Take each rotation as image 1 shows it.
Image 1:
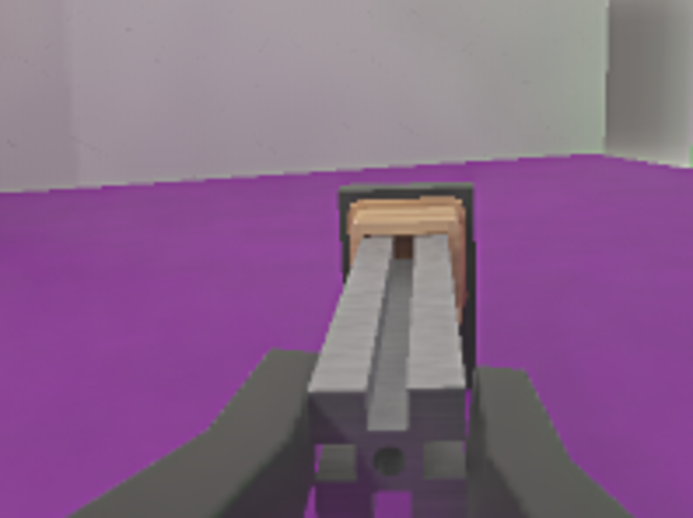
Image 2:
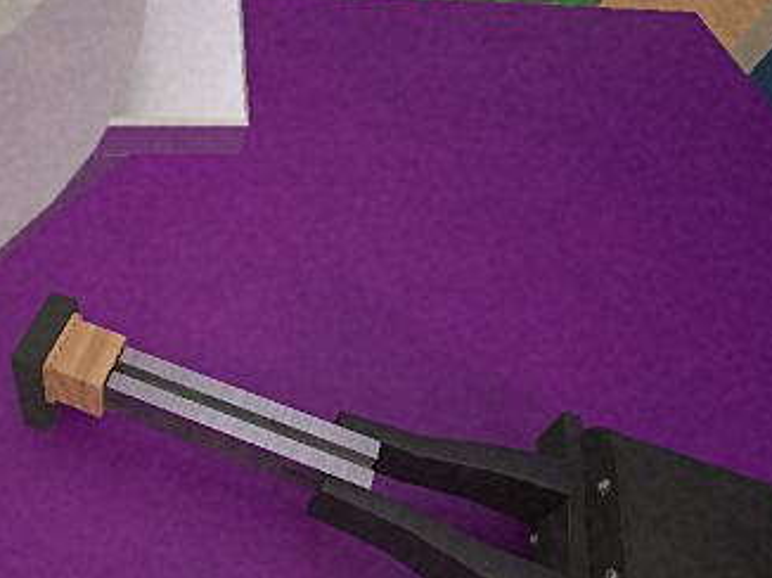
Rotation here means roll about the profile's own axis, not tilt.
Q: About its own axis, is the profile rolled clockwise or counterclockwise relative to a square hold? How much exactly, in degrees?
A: Counterclockwise, 7°
